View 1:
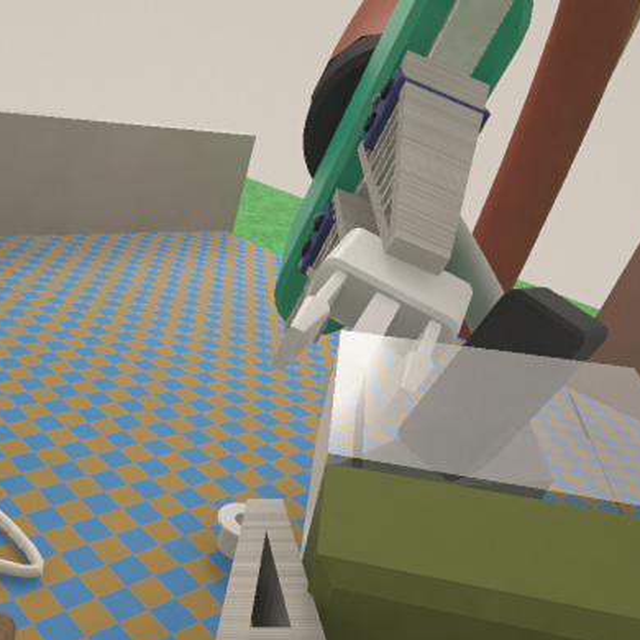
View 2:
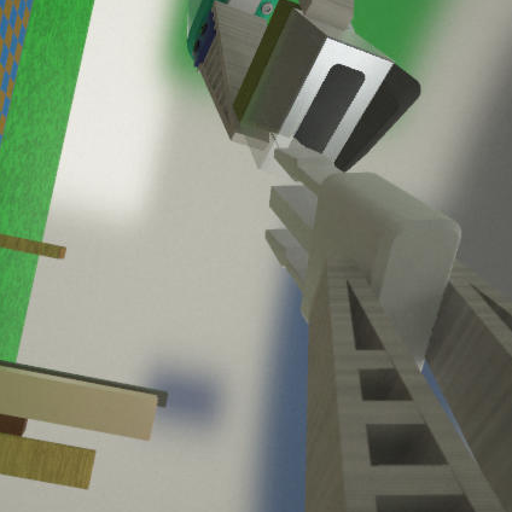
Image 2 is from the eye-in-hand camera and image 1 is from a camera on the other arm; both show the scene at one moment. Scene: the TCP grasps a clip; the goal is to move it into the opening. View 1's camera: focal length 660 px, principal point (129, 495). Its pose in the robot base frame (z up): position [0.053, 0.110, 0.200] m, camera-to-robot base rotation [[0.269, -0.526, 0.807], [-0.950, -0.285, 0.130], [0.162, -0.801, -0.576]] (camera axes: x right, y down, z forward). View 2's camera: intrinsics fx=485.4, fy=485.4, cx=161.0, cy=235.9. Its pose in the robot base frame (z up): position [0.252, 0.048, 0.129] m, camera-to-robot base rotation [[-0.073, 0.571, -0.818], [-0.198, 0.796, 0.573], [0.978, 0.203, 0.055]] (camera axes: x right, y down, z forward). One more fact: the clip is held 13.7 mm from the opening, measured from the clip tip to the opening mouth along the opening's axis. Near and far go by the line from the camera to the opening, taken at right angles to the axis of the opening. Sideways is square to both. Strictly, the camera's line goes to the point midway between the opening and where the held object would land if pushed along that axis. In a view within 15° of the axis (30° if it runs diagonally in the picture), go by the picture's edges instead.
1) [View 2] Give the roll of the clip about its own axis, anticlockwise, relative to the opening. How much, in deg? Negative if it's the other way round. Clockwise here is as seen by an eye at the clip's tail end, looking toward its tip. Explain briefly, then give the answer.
Across its tip, its midline runs from (280, 238) to (292, 147)
Matched to the opening, that would run from (267, 236) to (306, 149)
So it's rolled about 17° anticlockwise
Final answer: 17
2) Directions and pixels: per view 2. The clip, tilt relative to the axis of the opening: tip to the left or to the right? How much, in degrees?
Left, 9°
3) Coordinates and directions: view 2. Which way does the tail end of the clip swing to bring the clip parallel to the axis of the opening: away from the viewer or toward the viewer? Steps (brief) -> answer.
If it were straight, the clip would be seen about 35° from end-on
It's seen about 28° from end-on
Its tail end leans 35 - 28 = 7° toward the viewer, so its tip points away from the viewer
Final answer: Away
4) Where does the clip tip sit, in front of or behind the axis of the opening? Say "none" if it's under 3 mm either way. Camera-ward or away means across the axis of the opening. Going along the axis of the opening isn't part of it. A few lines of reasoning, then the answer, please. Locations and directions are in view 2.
Tip at (286, 194), opening at (322, 119)
Gap along the axis ≈ 13.7 mm
Pushed straight in, it lands at (272, 166)
Its miss has a component of 14.4 px away from the viewer
Scale that way ≈ 3.6 px/mm
Offset = 14.4 / 3.6 = 4.0 mm
Final answer: Behind
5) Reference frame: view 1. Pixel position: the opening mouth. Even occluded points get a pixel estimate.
(458, 406)
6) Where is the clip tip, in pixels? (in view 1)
(339, 378)
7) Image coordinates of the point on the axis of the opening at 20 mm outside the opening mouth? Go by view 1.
(447, 340)
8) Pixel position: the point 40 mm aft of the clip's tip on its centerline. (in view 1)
(391, 291)
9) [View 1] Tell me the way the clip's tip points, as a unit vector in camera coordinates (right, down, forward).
[-0.48, 0.55, -0.68]
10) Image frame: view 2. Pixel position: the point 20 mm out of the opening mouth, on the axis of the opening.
(352, 158)
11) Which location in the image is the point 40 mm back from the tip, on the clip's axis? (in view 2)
(372, 284)
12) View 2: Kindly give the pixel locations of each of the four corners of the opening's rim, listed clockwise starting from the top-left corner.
(333, 61), (368, 74), (312, 169), (281, 160)
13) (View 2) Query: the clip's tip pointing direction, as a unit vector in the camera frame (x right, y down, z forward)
[-0.09, -0.41, 0.91]
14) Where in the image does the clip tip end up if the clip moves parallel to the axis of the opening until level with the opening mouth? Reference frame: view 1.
(334, 424)
